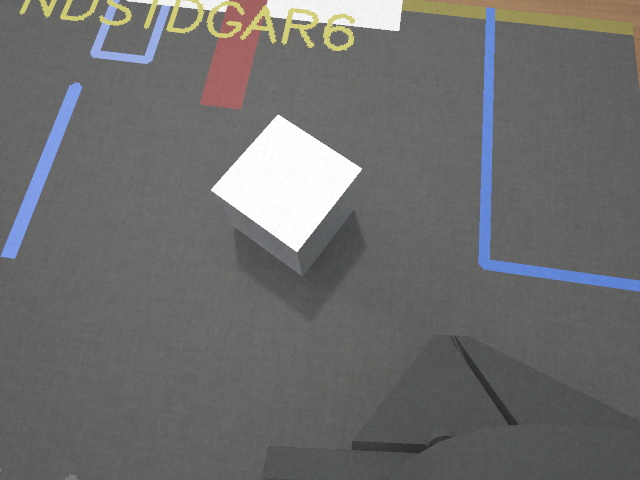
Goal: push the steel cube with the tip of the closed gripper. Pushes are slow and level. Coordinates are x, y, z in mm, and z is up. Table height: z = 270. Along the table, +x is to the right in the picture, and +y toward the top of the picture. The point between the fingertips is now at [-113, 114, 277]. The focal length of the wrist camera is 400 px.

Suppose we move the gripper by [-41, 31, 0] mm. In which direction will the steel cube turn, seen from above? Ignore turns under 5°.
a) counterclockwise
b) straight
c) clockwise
c
